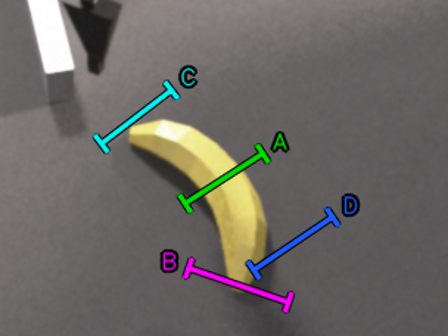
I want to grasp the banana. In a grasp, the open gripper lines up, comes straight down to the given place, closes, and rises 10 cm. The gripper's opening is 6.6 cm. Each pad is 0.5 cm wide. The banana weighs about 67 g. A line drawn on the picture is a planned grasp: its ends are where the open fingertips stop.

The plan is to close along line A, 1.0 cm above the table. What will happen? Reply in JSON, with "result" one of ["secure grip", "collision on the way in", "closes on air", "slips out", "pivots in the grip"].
{"result": "secure grip"}
